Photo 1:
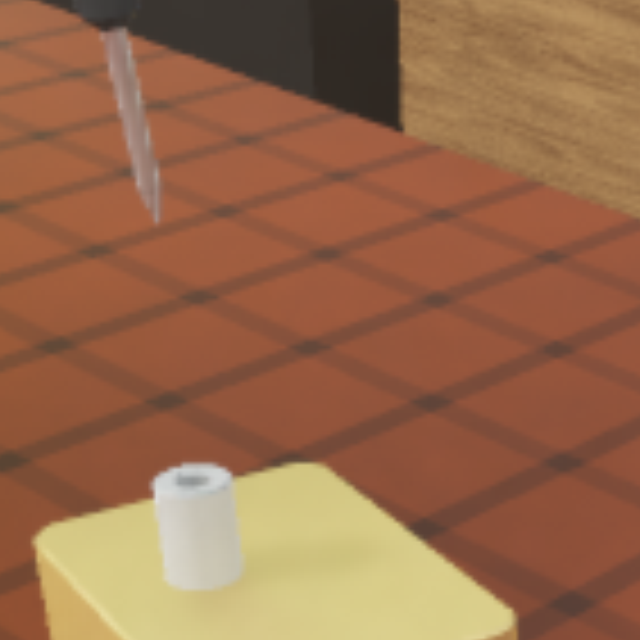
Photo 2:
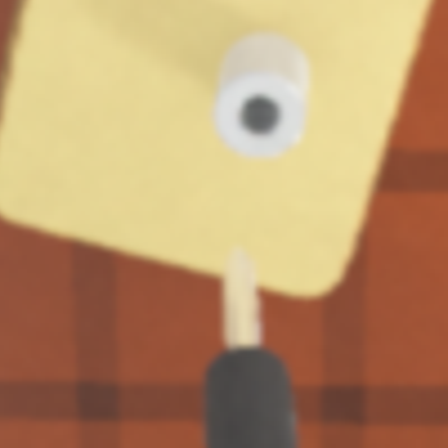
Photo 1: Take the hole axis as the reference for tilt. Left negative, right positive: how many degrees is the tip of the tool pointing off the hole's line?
5°

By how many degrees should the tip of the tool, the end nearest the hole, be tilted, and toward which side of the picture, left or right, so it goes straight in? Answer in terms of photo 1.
5° to the left
